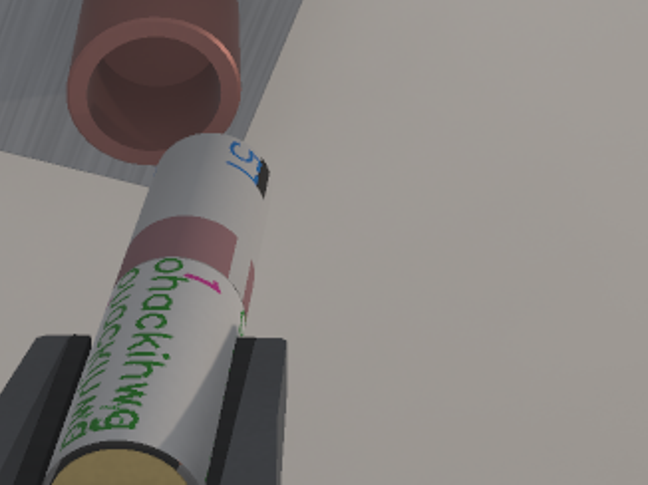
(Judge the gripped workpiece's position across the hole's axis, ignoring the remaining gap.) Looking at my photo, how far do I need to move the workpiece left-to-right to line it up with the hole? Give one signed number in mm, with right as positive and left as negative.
-7.6 mm
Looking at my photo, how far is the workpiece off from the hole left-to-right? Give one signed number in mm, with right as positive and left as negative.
+7.6 mm
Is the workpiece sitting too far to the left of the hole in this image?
No
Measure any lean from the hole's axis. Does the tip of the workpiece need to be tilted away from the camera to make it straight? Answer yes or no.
no
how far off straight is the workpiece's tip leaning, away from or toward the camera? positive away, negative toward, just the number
+3°
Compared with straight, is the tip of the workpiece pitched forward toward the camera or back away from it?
The tip is pitched back away from the camera.
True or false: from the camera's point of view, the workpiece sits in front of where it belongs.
False
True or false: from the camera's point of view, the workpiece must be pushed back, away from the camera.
False
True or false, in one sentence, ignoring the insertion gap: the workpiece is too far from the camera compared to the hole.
True, it is too far from the camera.
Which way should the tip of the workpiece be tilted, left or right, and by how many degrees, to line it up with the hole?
Left, 9 degrees
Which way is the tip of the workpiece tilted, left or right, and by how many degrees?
Right, 9 degrees
